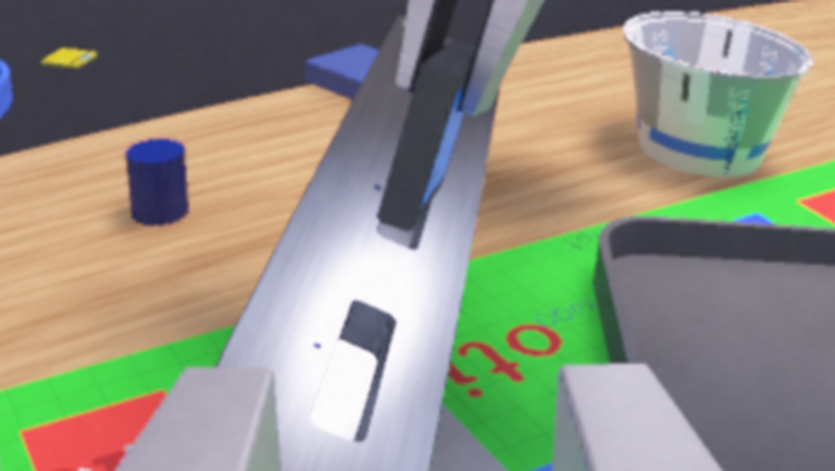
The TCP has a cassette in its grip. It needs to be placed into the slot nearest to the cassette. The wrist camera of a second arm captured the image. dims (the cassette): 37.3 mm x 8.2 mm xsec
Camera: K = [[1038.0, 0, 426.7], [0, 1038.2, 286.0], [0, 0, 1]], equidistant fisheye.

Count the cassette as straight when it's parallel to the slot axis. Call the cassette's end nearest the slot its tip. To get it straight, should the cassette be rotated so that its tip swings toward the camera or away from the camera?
Away from the camera
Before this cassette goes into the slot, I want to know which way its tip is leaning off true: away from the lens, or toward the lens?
Toward the lens
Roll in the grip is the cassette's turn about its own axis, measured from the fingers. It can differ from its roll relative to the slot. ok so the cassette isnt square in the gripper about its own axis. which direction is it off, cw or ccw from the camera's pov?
ccw
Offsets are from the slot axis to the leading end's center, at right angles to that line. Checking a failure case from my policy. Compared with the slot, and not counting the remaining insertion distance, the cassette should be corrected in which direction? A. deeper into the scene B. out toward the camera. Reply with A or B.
A
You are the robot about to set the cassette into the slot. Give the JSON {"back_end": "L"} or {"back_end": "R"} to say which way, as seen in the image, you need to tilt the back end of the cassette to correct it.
{"back_end": "R"}
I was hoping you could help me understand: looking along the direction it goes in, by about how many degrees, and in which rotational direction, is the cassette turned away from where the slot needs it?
6.7° clockwise
